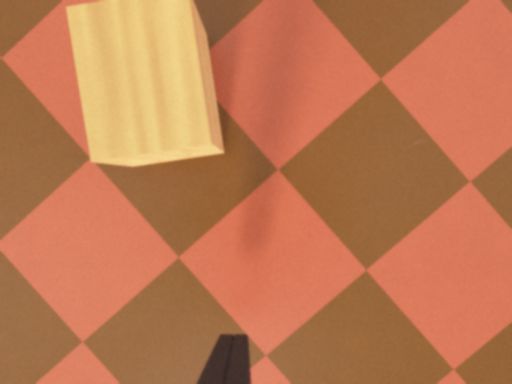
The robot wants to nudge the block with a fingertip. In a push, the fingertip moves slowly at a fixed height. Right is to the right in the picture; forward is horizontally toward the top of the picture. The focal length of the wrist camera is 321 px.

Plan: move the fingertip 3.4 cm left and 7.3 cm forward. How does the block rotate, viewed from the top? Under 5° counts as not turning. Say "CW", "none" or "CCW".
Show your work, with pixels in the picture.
The push goes from [234, 345] to [133, 130].
In the picture, it goes mostly up.
The center of mass is at [156, 90].
The push's line passes left of the center of mass.
Pushing up, left of the center of mass, turns it clockwise.
Answer: CW

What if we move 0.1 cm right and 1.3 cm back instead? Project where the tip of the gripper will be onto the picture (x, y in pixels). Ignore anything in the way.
[235, 380]
